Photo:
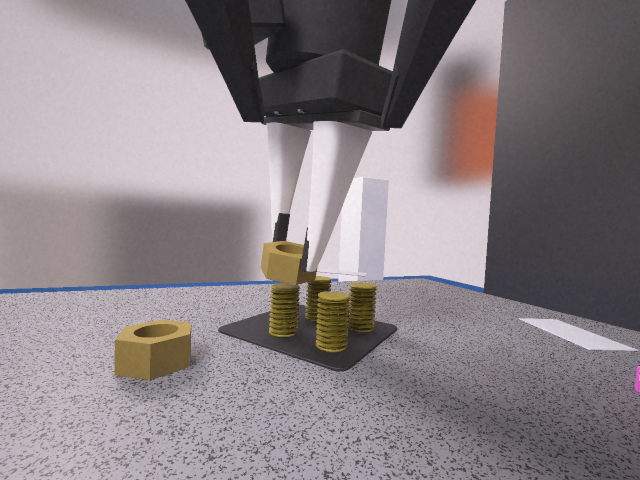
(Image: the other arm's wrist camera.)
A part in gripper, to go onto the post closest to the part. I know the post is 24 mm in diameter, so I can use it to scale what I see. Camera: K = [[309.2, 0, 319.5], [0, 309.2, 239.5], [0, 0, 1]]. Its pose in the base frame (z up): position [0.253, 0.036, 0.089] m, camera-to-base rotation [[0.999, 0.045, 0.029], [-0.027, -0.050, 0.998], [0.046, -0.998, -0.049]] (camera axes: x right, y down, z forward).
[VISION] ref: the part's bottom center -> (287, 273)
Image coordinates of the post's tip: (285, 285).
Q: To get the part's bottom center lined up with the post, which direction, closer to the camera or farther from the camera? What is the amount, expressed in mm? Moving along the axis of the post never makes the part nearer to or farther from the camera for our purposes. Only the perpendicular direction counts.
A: Hard to tell from this view: somewhere between 1.0 mm farther and 17.0 mm farther. I'd look again from closer, or from another side.
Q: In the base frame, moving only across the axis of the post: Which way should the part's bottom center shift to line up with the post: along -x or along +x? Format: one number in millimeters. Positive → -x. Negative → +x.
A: 1.5
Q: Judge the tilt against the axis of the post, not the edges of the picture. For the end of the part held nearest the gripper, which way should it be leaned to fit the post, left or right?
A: left
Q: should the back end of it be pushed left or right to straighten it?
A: left
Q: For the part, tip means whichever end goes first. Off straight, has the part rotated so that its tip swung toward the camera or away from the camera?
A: Away from the camera
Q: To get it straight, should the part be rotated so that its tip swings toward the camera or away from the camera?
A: Toward the camera
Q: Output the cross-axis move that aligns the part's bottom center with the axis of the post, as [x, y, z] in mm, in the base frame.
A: [-1.5, 3.8, 0.0]
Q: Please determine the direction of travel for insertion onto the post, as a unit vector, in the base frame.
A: [0.00, 0.00, -1.00]
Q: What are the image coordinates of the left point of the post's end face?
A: (271, 285)
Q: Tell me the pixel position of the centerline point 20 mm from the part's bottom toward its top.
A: (291, 249)
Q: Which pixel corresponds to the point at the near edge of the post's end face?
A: (285, 288)
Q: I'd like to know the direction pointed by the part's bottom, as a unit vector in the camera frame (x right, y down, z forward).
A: [-0.17, 0.96, 0.23]
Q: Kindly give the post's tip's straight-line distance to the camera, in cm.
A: 24.9 cm
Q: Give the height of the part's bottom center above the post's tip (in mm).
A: 10.1 mm
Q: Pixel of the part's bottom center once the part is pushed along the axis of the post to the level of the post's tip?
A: (287, 286)
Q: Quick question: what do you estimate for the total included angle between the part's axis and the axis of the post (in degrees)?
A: 13°
